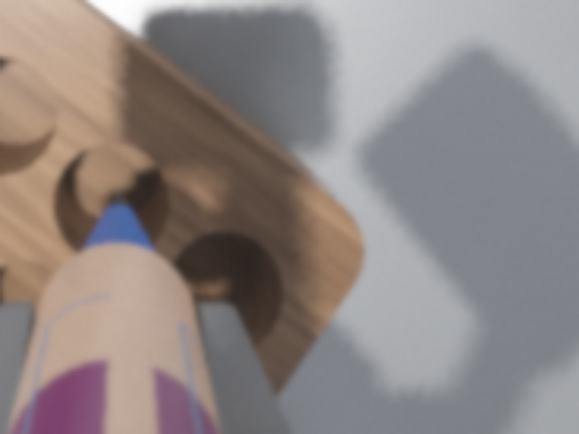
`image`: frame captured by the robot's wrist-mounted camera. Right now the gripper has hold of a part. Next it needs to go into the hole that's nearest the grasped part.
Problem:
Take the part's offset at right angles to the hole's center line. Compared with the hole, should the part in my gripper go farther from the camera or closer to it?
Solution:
It should go farther from the camera.
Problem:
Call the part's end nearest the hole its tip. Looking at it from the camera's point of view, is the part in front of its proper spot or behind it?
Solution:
front
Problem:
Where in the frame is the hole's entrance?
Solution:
(111, 203)
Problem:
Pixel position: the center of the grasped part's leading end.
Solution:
(118, 200)
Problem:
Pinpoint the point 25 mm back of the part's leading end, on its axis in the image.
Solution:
(117, 261)
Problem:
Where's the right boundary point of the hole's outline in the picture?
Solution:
(169, 204)
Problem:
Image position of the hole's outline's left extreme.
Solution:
(52, 202)
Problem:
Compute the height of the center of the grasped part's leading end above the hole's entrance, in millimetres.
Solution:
3.7
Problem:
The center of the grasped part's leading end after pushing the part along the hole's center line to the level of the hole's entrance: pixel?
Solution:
(119, 193)
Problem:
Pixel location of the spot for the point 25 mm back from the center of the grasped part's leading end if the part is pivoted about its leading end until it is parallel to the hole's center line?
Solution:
(118, 262)
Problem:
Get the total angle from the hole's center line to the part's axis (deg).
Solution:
0
